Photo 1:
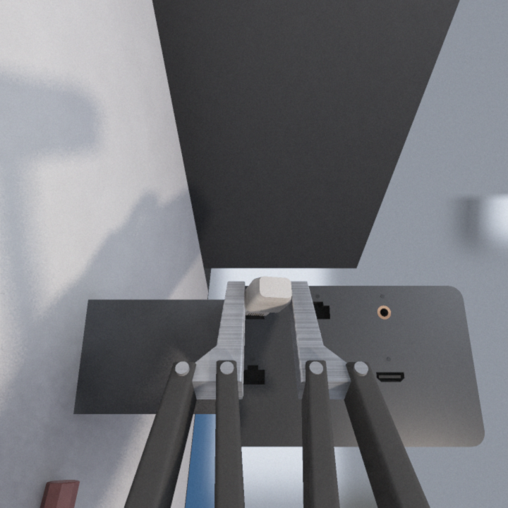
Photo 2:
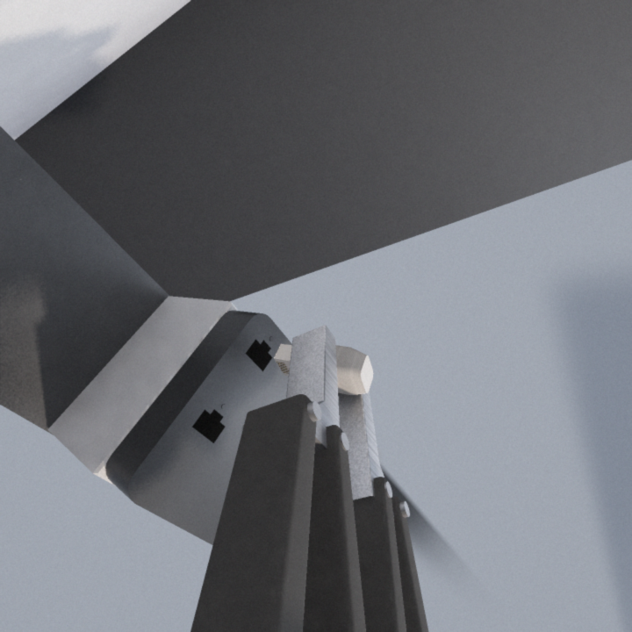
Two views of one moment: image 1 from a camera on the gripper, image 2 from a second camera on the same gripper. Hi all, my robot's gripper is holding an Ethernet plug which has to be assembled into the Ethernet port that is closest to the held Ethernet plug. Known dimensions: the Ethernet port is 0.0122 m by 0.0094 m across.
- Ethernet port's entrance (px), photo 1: (252, 312)
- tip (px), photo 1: (254, 308)
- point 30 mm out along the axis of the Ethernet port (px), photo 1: (252, 307)
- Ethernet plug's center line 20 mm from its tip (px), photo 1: (266, 297)
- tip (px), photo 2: (281, 359)
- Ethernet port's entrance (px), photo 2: (259, 355)
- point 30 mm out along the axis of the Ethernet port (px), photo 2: (313, 367)
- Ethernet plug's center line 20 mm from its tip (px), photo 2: (330, 368)
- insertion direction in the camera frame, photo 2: [-0.73, -0.07, 0.68]
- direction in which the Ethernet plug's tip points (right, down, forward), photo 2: [-0.90, -0.10, 0.42]
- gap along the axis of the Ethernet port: 12.0 mm
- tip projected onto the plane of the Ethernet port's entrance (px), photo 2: (261, 355)
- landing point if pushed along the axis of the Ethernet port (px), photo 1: (254, 310)

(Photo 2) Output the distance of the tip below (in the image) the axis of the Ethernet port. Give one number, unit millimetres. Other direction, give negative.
-0.3

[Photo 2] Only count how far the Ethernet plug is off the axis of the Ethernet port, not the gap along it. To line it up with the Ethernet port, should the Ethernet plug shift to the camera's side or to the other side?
the camera's side

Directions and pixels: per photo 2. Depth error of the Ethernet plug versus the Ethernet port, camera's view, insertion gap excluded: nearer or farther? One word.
farther

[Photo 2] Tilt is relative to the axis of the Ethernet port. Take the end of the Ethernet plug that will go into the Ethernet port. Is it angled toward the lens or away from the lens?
Toward the lens

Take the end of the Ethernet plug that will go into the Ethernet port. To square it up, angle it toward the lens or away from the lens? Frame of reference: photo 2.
Away from the lens

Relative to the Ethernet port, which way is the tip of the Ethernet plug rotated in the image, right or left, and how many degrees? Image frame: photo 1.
Left, 15 degrees
